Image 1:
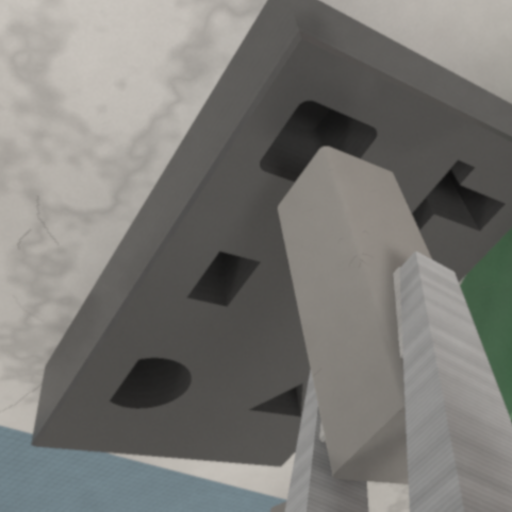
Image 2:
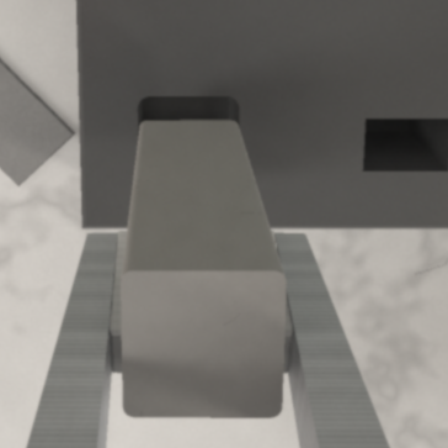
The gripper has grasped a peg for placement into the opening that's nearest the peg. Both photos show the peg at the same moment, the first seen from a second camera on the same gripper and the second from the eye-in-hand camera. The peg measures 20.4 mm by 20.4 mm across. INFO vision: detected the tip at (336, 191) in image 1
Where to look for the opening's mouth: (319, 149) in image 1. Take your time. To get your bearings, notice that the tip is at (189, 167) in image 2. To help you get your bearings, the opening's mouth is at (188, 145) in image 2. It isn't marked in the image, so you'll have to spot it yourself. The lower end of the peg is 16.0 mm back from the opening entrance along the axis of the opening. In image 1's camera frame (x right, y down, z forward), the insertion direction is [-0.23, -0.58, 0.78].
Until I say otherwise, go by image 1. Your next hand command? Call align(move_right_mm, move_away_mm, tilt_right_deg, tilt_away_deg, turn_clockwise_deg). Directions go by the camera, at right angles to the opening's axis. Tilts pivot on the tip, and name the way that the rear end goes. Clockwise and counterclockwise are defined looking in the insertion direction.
align(-0.7, -0.4, 0, 0, 0)
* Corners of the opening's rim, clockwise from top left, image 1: (304, 96), (382, 130), (331, 195), (255, 168)
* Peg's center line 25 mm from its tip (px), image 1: (363, 275)
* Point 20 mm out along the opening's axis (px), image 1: (336, 203)
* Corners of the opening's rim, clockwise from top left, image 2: (137, 96), (239, 96), (237, 192), (138, 192)
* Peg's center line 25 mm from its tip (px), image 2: (193, 221)
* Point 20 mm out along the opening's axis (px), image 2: (191, 178)
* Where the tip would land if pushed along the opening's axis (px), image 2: (187, 141)
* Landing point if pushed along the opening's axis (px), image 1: (322, 149)
